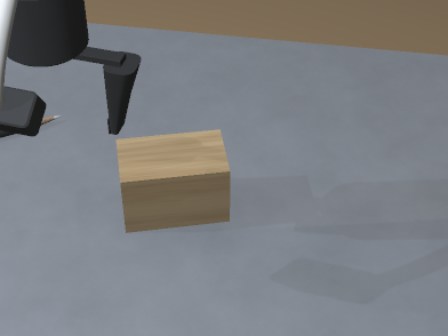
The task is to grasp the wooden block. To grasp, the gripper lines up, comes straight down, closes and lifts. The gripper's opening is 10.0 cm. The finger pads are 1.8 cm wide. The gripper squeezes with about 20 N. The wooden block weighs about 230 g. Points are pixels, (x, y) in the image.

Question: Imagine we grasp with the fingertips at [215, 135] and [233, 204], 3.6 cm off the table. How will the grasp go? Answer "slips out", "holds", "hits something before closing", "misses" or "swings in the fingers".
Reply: holds
